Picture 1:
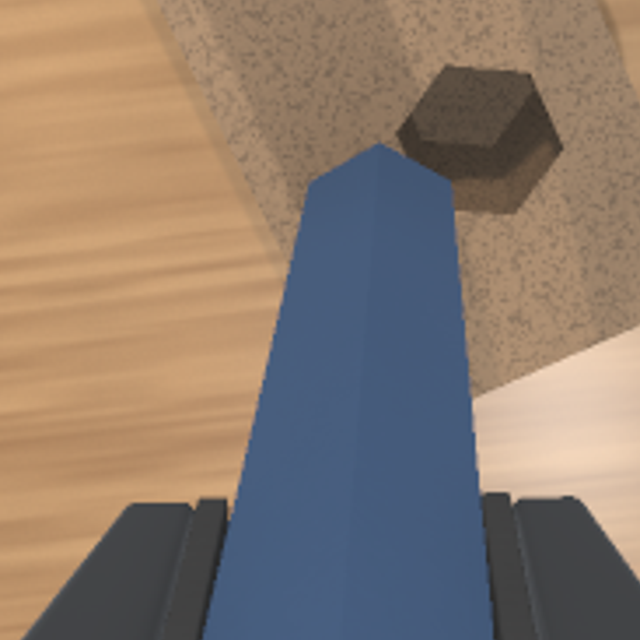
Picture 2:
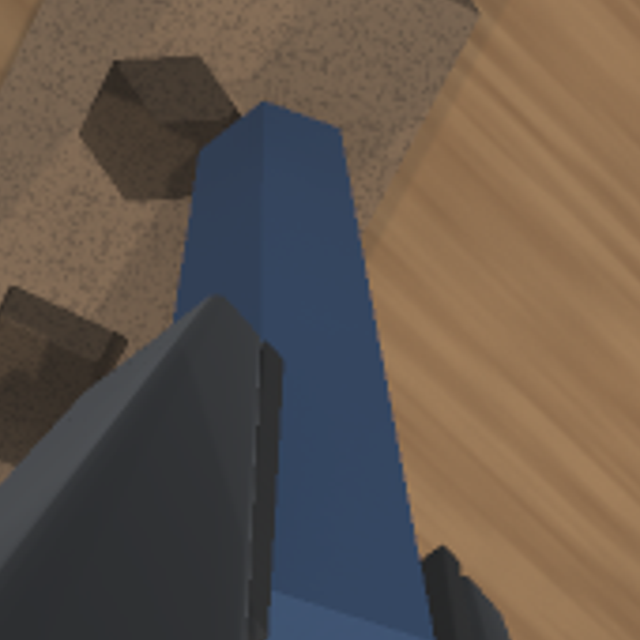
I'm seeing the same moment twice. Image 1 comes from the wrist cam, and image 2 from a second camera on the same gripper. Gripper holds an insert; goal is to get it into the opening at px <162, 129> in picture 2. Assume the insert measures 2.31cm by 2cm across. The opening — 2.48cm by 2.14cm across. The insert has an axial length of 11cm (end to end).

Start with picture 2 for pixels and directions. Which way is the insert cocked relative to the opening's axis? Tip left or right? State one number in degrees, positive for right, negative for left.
-2
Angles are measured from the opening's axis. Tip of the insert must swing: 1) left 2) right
2
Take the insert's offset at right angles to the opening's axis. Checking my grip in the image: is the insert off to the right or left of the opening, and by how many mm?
Right, 17 mm
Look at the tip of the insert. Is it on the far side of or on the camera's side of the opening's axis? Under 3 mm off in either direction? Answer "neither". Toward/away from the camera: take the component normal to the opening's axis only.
neither
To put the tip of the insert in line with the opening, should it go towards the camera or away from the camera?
Towards
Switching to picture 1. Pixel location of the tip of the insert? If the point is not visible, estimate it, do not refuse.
(380, 221)
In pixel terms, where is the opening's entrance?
(479, 141)
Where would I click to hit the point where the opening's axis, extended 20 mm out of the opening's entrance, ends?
(490, 179)
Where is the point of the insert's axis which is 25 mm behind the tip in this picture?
(376, 289)
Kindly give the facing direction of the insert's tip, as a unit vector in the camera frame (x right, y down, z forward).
[0.01, -0.21, 0.98]
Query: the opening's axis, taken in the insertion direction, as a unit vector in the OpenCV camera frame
[-0.01, -0.17, 0.98]
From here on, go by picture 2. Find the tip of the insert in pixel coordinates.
(276, 178)
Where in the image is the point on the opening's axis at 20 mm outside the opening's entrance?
(145, 173)
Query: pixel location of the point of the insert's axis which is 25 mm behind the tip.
(277, 244)
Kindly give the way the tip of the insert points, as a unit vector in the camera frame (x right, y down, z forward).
[-0.05, -0.17, 0.98]
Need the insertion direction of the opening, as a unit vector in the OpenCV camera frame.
[-0.01, -0.17, 0.98]
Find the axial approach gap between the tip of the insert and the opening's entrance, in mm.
7
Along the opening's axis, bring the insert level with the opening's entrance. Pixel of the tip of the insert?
(277, 163)
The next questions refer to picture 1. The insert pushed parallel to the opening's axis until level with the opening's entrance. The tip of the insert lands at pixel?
(380, 206)
